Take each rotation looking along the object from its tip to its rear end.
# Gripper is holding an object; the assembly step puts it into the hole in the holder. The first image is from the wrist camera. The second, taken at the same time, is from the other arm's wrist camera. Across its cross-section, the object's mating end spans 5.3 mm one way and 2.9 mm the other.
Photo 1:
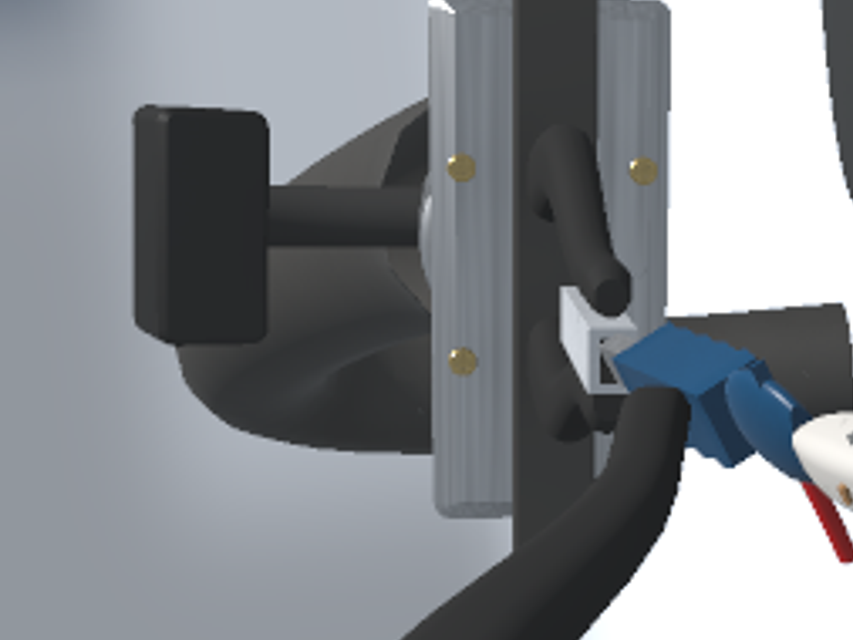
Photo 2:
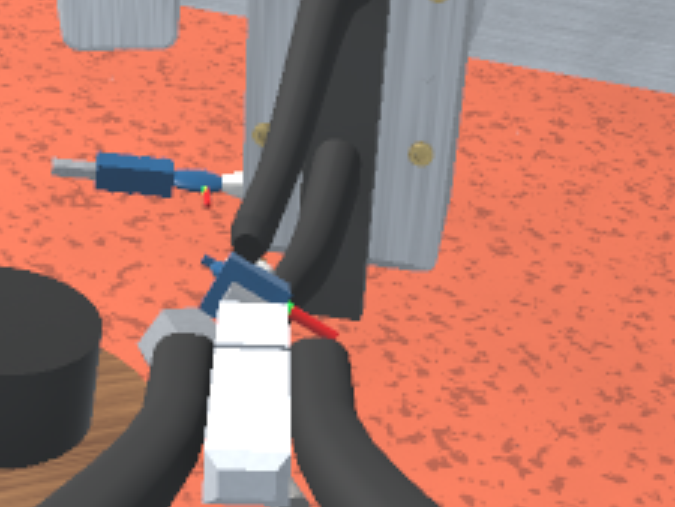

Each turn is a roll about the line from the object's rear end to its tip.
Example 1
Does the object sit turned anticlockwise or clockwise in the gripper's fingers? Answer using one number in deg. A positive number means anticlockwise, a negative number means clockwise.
-29
